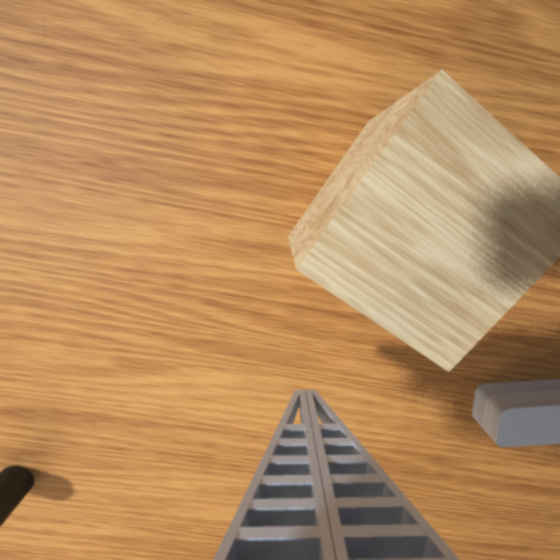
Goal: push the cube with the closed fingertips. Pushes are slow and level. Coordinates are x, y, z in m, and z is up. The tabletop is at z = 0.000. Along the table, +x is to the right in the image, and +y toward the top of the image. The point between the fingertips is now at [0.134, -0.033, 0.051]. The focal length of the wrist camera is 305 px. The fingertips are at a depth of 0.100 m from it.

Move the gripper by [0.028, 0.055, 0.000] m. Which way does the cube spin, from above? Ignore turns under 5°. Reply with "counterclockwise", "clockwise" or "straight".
clockwise

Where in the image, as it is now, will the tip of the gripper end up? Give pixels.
[409, 227]

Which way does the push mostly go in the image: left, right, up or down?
up
